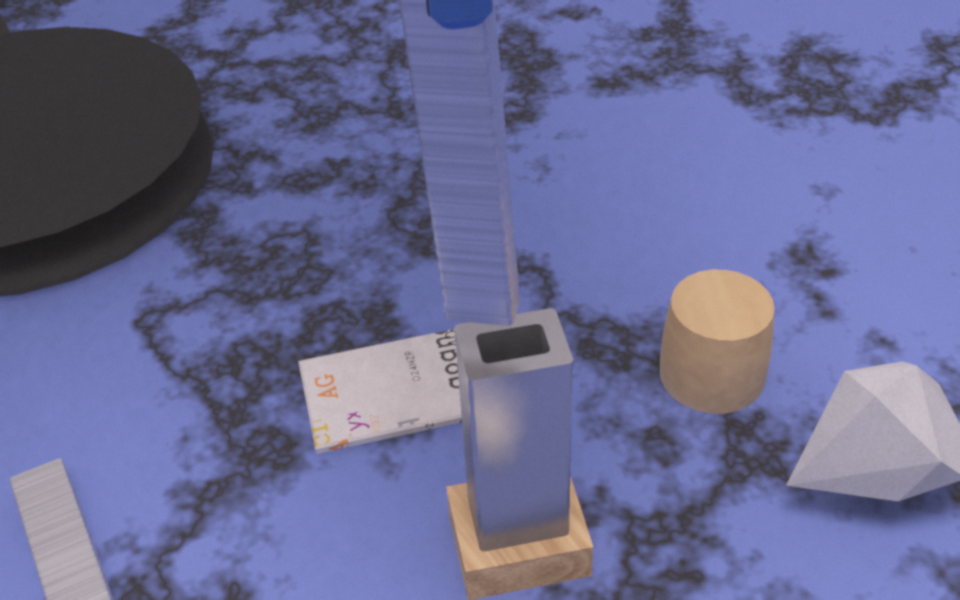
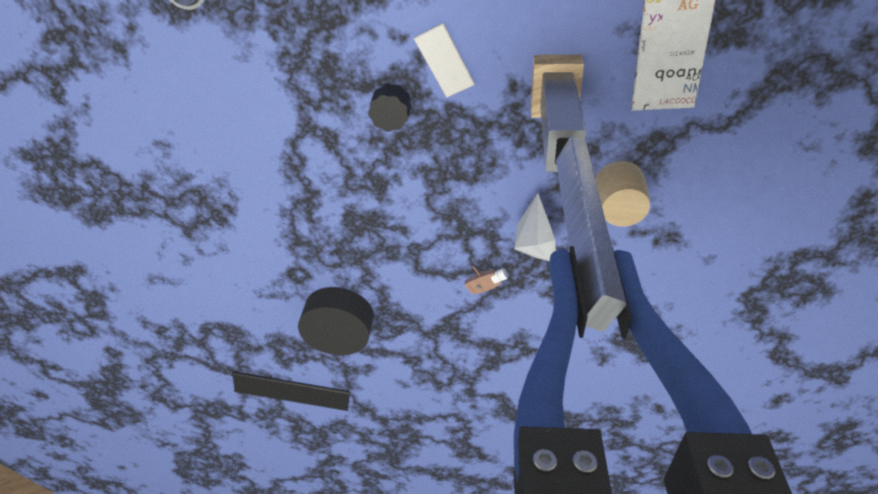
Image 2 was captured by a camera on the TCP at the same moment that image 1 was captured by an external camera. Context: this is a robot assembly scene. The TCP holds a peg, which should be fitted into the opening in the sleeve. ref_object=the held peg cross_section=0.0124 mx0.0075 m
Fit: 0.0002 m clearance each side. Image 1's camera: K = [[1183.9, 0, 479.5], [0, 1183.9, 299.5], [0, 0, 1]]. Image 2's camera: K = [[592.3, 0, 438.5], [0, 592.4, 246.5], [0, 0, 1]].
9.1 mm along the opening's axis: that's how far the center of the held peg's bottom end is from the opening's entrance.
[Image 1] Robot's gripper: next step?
Swing the peg's tail end 3° right, pivoting on its leading end. Twist it 24° counterclockwise, as seen from its tail end. Move the peg 5.1 mm right. Then push it straight in.
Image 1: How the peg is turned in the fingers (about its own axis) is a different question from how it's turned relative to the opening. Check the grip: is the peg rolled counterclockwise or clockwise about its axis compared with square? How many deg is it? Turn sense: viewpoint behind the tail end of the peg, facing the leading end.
22° clockwise
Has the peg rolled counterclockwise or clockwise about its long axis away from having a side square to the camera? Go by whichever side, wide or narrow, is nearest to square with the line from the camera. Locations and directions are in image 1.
clockwise
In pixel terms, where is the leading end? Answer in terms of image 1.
[482, 308]
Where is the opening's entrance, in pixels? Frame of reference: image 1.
[512, 343]
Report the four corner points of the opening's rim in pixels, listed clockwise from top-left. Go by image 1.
[474, 334], [541, 322], [551, 352], [483, 364]
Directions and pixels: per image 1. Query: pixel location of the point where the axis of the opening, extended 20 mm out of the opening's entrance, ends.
[510, 262]
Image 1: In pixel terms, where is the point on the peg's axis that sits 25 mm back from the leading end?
[470, 199]
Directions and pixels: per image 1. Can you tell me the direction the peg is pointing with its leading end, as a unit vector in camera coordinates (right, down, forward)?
[0.08, 0.72, 0.69]
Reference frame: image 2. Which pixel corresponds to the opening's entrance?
[565, 151]
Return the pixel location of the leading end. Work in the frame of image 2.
[571, 152]
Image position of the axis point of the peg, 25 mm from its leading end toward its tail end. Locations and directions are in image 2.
[578, 187]
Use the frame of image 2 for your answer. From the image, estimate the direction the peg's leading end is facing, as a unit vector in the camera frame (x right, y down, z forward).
[0.08, -0.62, 0.78]
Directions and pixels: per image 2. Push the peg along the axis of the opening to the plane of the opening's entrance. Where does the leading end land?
[569, 140]
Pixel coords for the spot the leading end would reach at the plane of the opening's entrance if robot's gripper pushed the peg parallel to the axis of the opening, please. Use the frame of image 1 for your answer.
[484, 343]
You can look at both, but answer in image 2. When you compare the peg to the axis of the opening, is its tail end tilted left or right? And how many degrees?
1° right
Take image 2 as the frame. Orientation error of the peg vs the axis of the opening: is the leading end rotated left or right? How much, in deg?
1° left
